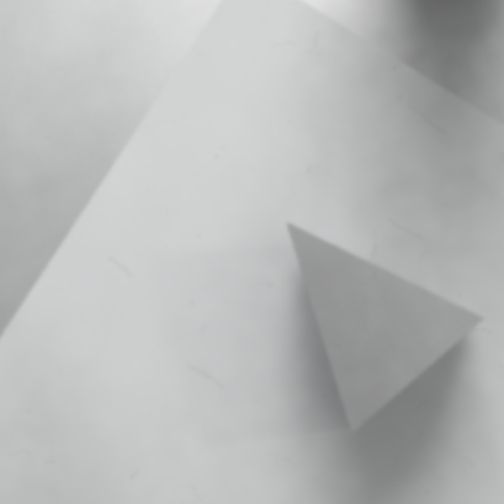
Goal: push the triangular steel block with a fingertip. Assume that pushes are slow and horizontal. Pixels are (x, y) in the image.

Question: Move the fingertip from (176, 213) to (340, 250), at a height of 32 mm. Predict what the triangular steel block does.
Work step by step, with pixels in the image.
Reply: In the image, it goes mostly right.
The center of mass is at (374, 328).
The push's line passes above the center of mass.
Pushing right, above the center of mass, turns it clockwise.
Answer: It slides, and turns clockwise by about 35° (seen from above).
